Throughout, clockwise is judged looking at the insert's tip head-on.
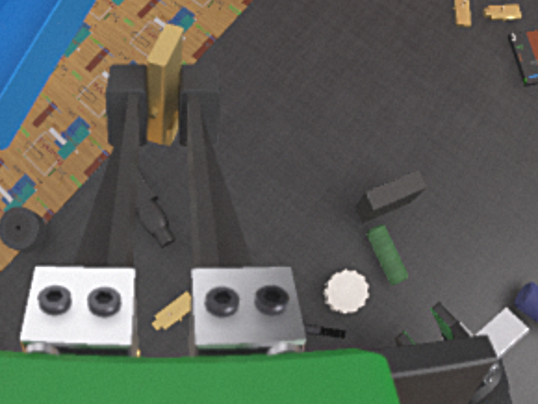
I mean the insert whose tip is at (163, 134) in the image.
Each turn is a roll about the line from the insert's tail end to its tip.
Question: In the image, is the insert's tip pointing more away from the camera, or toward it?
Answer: Away
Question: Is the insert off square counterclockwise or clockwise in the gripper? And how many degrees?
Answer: Counterclockwise, 20°
